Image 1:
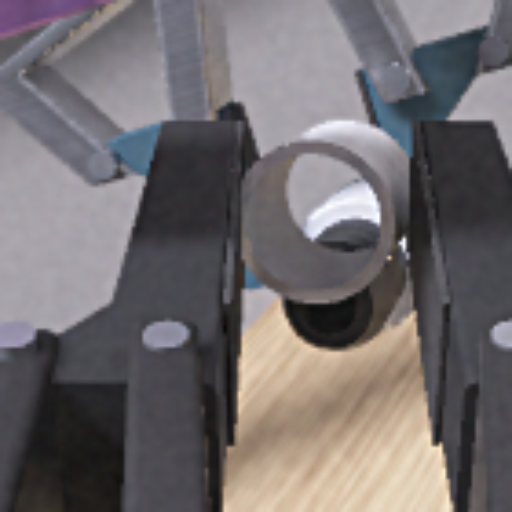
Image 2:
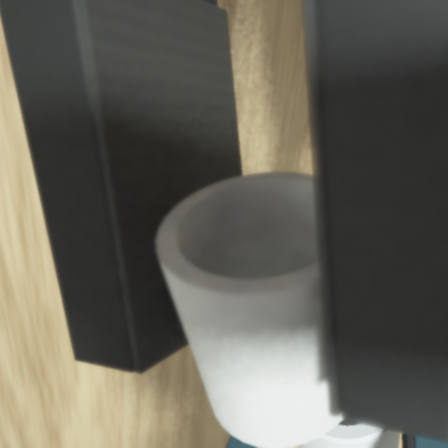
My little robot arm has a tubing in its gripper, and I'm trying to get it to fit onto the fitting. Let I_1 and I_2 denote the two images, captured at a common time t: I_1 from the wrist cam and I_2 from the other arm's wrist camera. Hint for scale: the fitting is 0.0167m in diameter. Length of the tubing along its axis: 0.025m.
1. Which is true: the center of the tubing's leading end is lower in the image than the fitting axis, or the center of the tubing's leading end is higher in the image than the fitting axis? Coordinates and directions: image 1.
Higher
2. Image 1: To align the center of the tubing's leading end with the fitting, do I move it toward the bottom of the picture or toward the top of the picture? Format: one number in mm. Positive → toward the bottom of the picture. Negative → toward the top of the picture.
16.5
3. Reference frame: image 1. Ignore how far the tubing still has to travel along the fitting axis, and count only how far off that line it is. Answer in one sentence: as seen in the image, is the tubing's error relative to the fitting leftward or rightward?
Its error is rightward.
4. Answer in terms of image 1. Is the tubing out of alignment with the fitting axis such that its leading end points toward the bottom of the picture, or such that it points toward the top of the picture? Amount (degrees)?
0 degrees
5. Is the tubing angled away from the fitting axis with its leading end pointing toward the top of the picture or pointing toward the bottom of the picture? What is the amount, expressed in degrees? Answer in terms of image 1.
0 degrees
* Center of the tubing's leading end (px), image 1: [346, 192]
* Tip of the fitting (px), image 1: [328, 305]
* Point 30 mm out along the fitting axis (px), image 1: [284, 360]
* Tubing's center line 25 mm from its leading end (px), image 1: [313, 222]
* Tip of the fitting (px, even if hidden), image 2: [348, 293]
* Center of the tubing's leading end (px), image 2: [289, 371]
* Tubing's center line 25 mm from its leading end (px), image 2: [267, 223]
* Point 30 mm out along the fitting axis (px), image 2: [347, 123]
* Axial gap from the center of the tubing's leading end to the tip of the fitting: 0.1 mm
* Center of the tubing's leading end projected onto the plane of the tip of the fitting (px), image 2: [289, 372]
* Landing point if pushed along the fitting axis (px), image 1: [346, 192]
